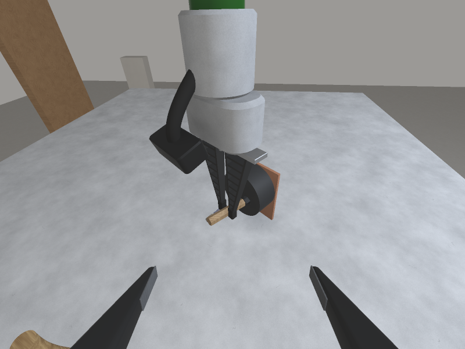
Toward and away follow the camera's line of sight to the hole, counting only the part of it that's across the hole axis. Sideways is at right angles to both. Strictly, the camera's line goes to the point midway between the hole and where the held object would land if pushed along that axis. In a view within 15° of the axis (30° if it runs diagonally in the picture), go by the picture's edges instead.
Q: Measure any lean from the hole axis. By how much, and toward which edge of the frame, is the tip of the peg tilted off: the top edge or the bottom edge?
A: 5° toward the bottom edge
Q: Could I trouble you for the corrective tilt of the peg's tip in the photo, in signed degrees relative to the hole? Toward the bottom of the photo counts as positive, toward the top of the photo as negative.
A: -5°
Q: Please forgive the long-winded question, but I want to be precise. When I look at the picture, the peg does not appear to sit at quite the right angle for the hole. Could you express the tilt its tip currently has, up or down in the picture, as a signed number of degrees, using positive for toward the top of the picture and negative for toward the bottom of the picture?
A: -5°
